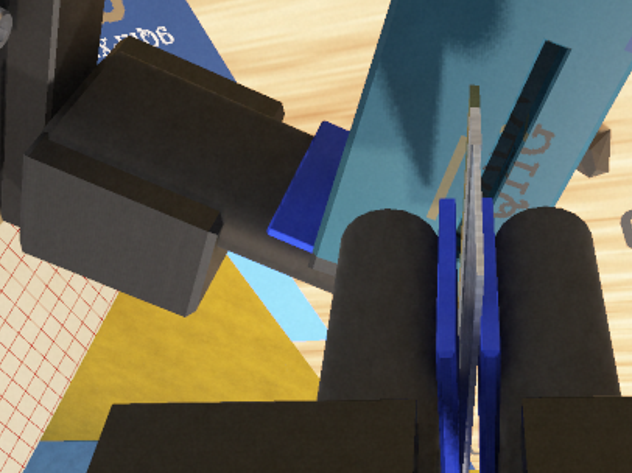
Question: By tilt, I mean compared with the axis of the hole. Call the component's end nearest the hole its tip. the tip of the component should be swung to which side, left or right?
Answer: right
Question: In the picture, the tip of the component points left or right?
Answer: left
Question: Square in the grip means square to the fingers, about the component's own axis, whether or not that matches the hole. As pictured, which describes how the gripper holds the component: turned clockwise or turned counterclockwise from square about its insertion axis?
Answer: It's held turned clockwise from square.
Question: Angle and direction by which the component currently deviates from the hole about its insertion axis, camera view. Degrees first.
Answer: 16° counterclockwise
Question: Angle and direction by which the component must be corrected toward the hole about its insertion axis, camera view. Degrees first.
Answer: 16° clockwise
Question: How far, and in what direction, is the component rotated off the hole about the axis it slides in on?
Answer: 16 degrees counterclockwise
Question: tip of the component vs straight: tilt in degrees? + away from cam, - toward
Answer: +8°
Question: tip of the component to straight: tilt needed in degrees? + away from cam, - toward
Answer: -8°
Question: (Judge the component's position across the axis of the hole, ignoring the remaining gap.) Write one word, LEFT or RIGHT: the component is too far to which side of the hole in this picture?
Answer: LEFT
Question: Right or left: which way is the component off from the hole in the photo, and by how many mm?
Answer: Left, 2 mm
